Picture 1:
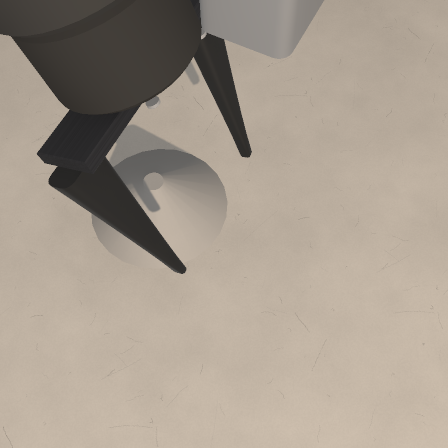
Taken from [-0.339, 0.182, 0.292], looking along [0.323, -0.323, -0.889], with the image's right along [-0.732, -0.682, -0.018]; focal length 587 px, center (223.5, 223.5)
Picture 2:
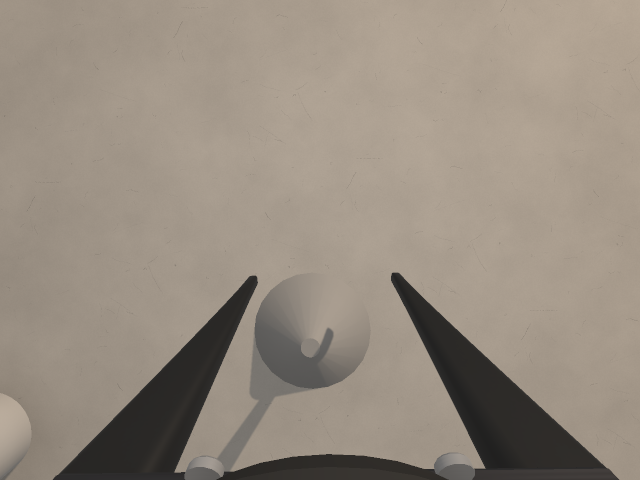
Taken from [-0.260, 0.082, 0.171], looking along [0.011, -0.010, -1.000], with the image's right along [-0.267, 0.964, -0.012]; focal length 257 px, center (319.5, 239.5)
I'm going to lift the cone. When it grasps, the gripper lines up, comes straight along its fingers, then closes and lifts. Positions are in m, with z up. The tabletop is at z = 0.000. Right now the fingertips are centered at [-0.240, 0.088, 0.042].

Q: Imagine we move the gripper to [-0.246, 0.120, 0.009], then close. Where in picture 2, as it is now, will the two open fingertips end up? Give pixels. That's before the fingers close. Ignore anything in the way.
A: [321, 276] and [428, 274]

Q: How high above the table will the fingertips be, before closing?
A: 0.009 m

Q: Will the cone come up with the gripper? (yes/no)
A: no
